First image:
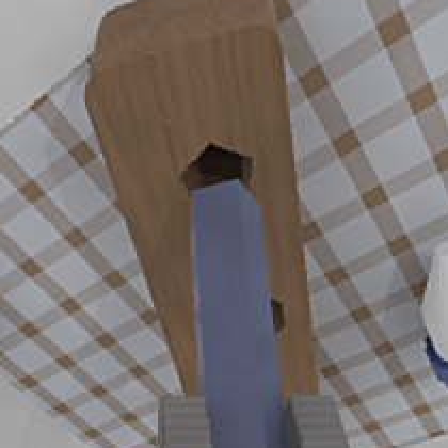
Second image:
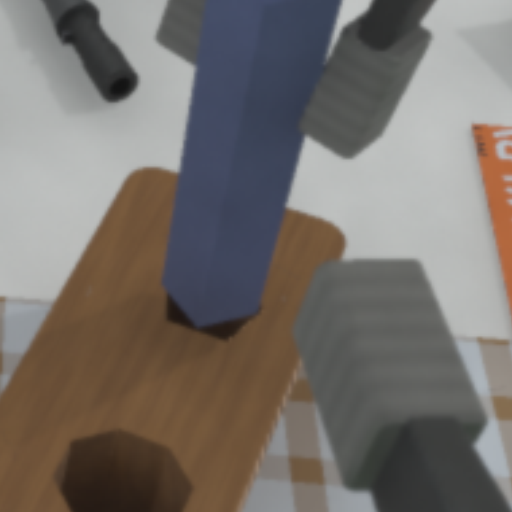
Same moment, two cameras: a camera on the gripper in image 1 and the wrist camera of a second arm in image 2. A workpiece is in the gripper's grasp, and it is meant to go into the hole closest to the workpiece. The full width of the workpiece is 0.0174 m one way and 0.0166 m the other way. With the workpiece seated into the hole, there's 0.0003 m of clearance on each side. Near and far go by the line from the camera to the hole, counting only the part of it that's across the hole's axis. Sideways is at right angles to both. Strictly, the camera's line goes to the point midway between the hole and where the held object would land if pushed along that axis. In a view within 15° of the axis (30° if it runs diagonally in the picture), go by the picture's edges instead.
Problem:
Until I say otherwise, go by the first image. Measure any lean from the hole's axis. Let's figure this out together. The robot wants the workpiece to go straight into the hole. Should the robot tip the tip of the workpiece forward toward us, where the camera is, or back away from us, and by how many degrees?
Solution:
Back away from us, 15.1 degrees.
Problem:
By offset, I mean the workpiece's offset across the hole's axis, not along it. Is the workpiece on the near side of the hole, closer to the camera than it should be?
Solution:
No
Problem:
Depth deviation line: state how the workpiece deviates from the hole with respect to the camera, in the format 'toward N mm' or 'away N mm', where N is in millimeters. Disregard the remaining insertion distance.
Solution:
away 2.8 mm
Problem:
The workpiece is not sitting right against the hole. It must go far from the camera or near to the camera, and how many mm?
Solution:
Near to the camera, by 2.8 mm.
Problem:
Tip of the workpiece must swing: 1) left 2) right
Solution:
2
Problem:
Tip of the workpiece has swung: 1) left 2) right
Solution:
1
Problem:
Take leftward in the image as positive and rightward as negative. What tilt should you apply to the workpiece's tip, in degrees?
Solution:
-1.8°
